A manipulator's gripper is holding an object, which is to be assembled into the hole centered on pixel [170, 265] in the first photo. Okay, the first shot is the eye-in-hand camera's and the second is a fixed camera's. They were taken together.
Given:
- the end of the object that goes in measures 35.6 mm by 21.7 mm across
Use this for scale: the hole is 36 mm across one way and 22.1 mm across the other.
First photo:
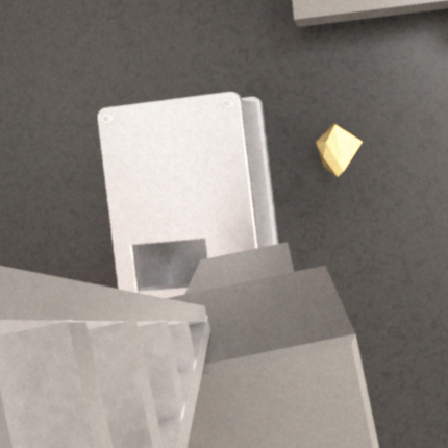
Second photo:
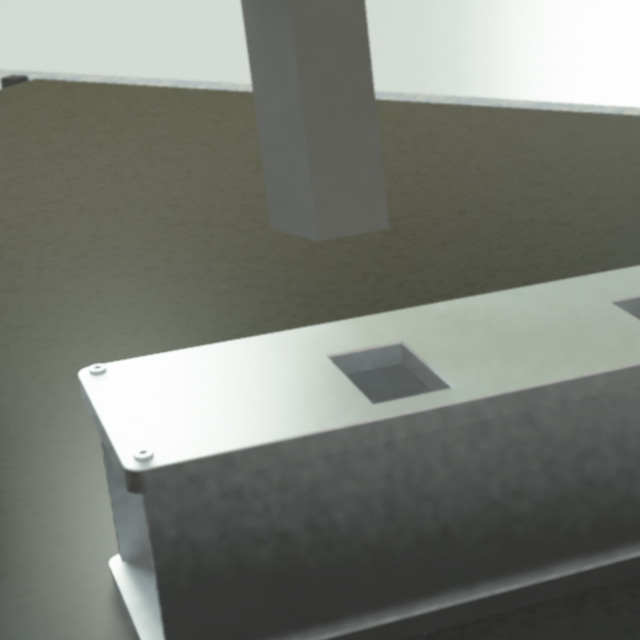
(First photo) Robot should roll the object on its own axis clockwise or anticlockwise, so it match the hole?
clockwise
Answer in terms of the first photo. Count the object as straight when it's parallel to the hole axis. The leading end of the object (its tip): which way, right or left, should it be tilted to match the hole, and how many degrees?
Right, 9°
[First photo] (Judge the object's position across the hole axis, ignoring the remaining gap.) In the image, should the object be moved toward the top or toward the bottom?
Bottom
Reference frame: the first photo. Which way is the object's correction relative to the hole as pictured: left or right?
Left
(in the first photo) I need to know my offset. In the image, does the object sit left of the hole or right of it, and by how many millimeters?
Right of it, 42.8 mm
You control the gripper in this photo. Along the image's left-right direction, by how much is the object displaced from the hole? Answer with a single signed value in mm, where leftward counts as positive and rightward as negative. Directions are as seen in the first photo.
-42.8 mm
